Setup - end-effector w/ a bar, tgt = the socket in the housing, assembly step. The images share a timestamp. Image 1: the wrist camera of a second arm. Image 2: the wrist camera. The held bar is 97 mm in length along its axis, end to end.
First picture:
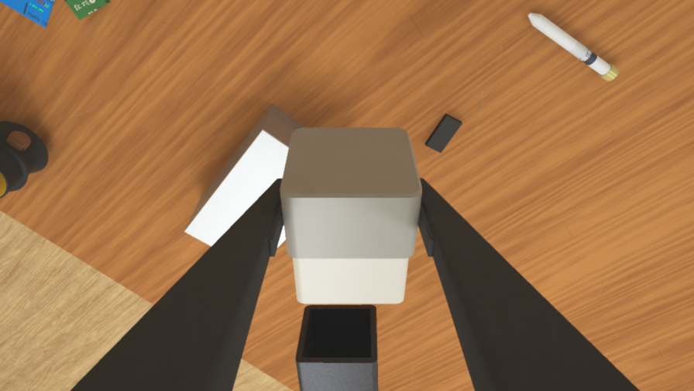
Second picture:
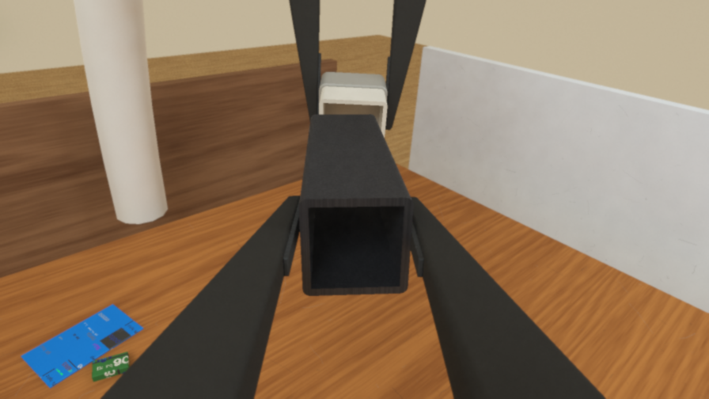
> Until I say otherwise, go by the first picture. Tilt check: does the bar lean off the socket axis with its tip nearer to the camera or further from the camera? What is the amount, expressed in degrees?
Further, 8°
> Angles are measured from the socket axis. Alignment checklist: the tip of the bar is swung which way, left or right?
left
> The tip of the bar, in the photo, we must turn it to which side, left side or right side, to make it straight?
right
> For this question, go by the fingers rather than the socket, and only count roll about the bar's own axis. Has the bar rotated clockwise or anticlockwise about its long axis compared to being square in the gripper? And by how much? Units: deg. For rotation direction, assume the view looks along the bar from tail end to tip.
0°
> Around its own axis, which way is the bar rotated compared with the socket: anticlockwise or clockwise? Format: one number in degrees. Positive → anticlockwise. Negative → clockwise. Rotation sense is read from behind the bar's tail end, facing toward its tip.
2
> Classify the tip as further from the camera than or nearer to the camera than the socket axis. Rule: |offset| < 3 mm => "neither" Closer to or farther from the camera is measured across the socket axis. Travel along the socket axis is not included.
Nearer
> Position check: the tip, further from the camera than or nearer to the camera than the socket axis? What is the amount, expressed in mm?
Nearer, 6 mm
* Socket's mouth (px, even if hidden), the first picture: (350, 264)
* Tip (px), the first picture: (338, 331)
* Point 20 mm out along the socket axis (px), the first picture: (349, 301)
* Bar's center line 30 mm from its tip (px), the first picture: (342, 383)
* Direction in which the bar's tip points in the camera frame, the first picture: [-0.05, -0.88, -0.47]
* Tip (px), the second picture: (343, 145)
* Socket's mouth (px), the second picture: (352, 132)
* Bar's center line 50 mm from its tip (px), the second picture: (348, 184)
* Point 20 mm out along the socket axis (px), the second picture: (352, 148)
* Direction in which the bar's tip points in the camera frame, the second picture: [-0.06, -0.40, 0.92]
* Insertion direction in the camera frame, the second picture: [-0.01, -0.53, 0.85]
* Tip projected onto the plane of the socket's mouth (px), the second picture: (344, 121)
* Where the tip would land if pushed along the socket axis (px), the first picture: (337, 276)
